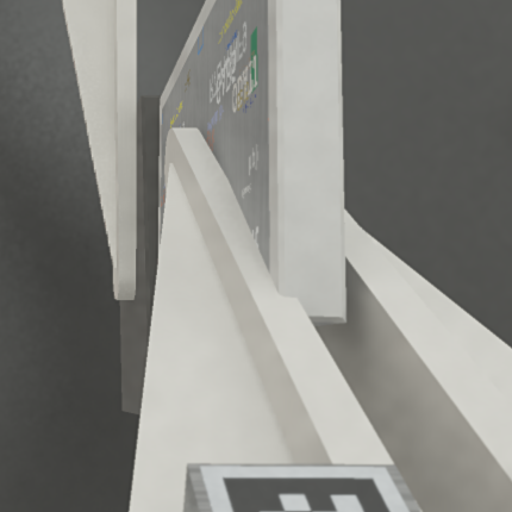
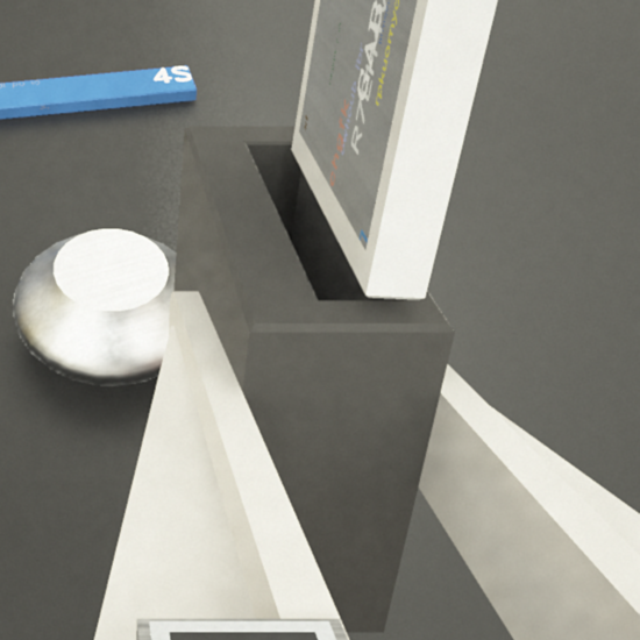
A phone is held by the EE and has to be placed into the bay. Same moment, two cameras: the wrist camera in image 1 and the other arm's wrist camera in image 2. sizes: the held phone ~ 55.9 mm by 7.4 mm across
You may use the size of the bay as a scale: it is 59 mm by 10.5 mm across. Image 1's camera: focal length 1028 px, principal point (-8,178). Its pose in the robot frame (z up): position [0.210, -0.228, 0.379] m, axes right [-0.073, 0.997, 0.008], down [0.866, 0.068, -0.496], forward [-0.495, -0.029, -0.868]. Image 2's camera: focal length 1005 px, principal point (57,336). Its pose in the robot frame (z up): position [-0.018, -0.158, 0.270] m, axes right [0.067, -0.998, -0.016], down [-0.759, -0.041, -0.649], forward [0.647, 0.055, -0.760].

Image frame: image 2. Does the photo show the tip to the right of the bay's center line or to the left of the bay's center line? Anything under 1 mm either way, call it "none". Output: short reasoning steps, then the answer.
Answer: Tip at (346,215), bay at (310,208)
Gap along the axis ≈ 1.7 mm
Pushed straight in, it lands at (344,226)
Its miss has a component of 36.4 px to the right
Scale that way ≈ 6.69 px/mm
Offset = 36.4 / 6.69 = 5.4 mm
=> Right
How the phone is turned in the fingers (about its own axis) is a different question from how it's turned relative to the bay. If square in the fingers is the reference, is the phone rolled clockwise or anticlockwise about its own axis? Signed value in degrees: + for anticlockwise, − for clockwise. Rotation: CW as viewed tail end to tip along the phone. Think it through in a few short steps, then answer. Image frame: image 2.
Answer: Across its tip, its midline runs from (325,214) to (367,216)
Square in the fingers, that would run from (326,214) to (367,216)
So it's rolled about 2° clockwise
=> -2
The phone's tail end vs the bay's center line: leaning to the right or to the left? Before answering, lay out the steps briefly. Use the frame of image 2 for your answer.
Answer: Tip at (346,215)
30 mm back along its center line: (386,9)
If it were straight, that would be at (379,11)
The difference has a component of 6.6 px to the right
At about 7.69 px/mm, that's 6.6 / 7.69 = 0.9 mm
Its tail end leans asin(0.9 / 30) = 2° that way, so its tip points to the left
=> Right
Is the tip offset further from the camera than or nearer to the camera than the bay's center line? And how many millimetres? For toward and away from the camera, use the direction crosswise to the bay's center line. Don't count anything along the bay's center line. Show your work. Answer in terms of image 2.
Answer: Image 2: tip at (346,215), bay at (310,208)
Image 1: tip at (174,216), bay at (189,246)
Let g be the gap along the axis, d the offset away from image 2's camera, and s the offset to the right in image 2
s ≈ 5.4 mm
In image 2 it looks -0.5 mm out along the axis: 0.92 g + 0.39 d - 0.01 s = -0.5
In image 1 it looks 1.3 mm out along the axis: 0.22 g - 0.77 d - 0.6 s = 1.3
Solving: g = 1.8 mm, d = -5.4 mm
=> Nearer, 5.4 mm
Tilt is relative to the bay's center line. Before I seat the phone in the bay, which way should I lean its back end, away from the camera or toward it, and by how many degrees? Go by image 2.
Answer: Toward the camera, by 2 degrees.
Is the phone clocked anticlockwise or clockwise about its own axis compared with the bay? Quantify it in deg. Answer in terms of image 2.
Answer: Clockwise, 2°
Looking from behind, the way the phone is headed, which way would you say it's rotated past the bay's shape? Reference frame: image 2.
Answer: Clockwise.
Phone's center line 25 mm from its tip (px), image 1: (189,201)
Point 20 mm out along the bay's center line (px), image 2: (328,82)
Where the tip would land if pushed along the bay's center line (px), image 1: (172,217)
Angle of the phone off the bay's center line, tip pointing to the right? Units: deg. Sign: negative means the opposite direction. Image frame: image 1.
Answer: 2
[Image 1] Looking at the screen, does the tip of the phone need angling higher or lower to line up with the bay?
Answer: Lower
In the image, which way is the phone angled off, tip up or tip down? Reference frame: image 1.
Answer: Tip up
